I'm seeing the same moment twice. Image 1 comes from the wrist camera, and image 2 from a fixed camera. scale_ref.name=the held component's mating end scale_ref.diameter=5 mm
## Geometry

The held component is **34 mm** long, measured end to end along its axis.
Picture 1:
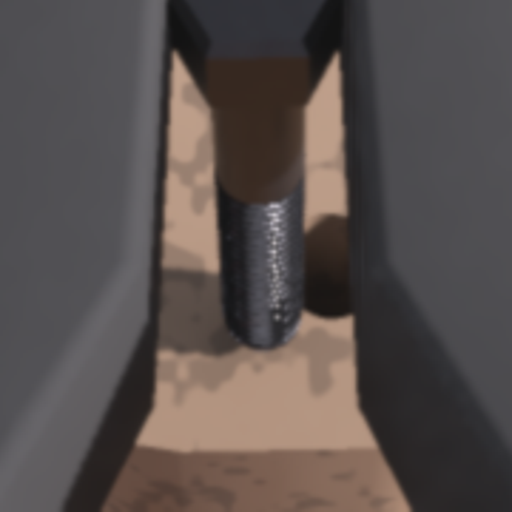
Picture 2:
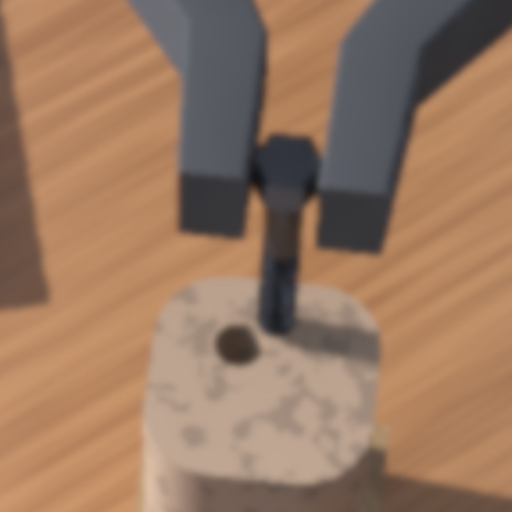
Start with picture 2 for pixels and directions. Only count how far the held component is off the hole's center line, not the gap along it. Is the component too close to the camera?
No.
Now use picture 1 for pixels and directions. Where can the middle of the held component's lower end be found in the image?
(262, 308)
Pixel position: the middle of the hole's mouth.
(330, 264)
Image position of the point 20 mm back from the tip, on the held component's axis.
(259, 131)
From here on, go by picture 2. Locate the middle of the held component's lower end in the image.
(275, 322)
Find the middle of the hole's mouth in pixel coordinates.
(239, 344)
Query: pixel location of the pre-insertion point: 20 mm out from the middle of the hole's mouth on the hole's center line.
(242, 251)
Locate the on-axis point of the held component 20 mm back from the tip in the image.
(282, 228)
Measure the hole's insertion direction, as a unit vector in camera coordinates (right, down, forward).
[0.01, 0.39, 0.92]
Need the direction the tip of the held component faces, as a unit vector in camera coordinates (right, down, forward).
[0.00, 0.39, 0.92]
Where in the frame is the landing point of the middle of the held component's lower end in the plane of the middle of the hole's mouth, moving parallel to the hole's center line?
(275, 327)
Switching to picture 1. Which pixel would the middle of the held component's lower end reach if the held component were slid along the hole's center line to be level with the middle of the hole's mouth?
(262, 318)
